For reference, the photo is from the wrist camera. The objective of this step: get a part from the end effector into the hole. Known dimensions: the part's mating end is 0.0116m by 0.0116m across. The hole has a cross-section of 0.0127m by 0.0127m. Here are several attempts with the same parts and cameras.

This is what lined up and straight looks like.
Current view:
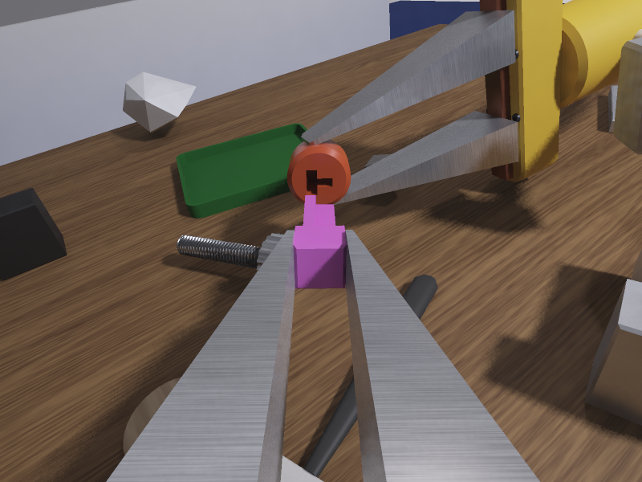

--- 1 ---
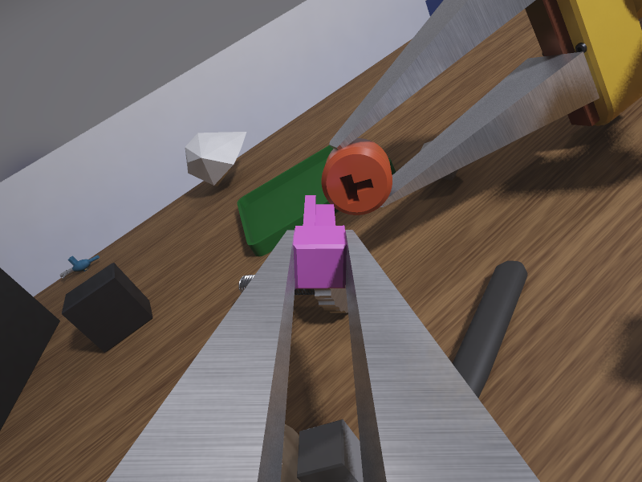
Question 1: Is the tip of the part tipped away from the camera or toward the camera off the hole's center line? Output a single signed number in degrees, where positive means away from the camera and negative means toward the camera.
-1

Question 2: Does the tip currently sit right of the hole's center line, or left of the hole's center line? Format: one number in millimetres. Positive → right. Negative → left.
-14.4

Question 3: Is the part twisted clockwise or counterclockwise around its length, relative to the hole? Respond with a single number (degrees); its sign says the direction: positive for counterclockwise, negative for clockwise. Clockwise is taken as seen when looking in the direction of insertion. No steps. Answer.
-18
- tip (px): (319,207)
